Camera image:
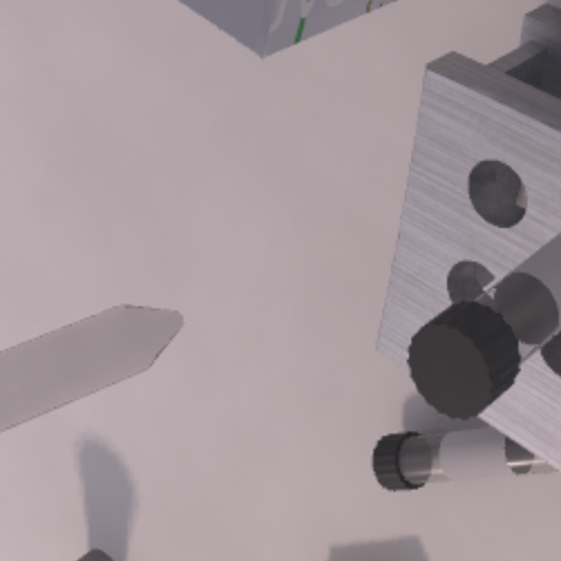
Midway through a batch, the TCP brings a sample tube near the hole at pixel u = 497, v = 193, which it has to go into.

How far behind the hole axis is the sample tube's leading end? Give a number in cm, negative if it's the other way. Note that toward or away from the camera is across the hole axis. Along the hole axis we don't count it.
2.70

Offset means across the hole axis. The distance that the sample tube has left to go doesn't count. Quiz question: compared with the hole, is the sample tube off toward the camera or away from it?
Away from it

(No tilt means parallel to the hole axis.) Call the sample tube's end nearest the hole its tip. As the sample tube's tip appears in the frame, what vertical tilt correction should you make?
Tip tilted up

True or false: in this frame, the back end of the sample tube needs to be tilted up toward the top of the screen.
False
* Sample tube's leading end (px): [178, 319]
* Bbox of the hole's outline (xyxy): [467, 159, 527, 227]
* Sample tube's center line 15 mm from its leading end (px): [90, 355]
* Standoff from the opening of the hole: 3.76 cm
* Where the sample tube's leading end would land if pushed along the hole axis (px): [348, 218]
